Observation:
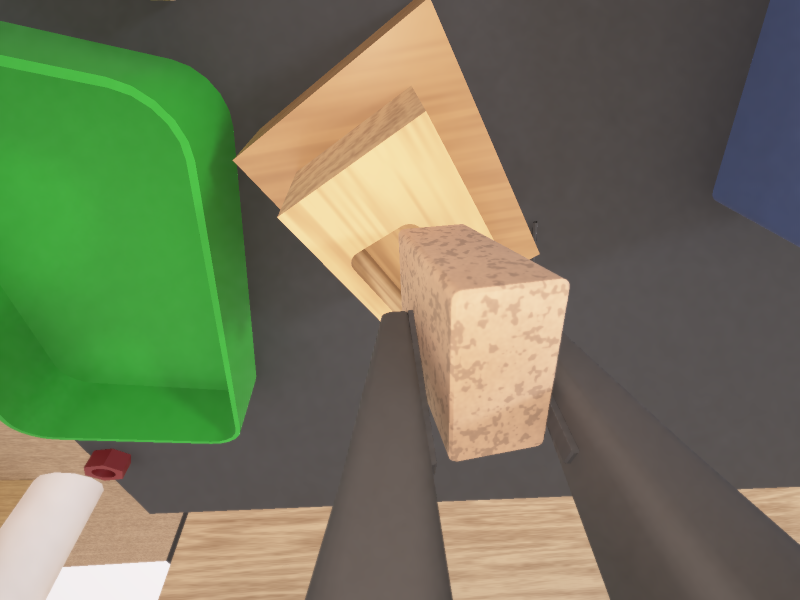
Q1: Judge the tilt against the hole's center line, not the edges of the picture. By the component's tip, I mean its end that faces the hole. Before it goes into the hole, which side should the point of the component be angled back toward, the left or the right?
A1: It should be angled back toward the right.

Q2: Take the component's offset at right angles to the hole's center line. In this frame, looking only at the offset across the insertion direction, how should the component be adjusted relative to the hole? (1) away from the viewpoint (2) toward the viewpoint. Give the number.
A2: 1

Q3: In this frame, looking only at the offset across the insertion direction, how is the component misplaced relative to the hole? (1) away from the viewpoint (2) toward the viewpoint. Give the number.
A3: 2

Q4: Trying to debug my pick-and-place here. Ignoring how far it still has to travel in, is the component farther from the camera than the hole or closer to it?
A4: Closer

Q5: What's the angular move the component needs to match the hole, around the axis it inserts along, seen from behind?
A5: 32.1 degrees counterclockwise

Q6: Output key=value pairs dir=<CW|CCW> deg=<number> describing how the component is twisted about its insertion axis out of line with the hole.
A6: dir=CW deg=32.1

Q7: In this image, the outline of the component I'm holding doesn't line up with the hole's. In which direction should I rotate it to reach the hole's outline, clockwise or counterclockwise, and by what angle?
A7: Counterclockwise, 32.1°.

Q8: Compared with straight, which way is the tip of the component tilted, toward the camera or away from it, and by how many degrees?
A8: Away from the camera, 15.6°

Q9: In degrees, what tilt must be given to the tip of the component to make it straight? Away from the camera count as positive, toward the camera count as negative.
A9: -15.6°

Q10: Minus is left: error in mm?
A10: 5 mm
